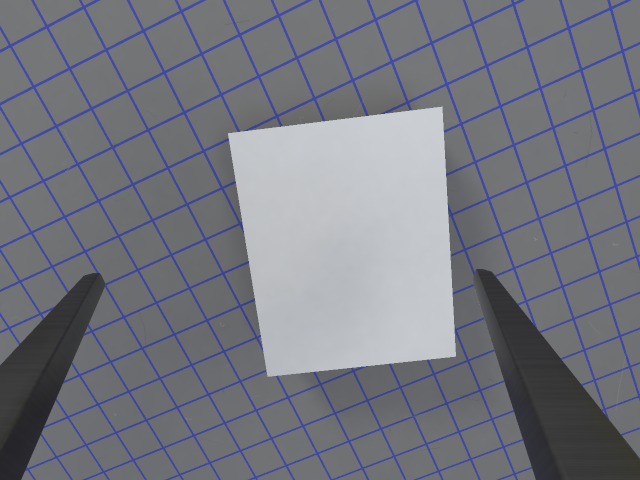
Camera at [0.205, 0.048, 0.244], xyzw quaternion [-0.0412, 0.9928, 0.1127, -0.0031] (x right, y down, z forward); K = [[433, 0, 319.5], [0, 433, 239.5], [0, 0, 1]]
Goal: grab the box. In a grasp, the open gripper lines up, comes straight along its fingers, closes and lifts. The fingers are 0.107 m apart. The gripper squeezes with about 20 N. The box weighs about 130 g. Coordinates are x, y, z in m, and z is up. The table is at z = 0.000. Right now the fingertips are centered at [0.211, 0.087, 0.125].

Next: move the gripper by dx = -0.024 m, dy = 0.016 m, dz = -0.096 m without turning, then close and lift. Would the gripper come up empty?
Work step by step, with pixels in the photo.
Open fingertips: [243, 253] and [452, 251]
Their height above the table: 0.029 m
Way in: clear.
The fingers overlap it by 0.018 m from their tips.
Width at the pads: 0.097 m
Once gripped, the pads press on it about 5° from head-on.
Weight: about 130 g
Center of mass: [346, 241]
The pads can hold that.
Answer: No.
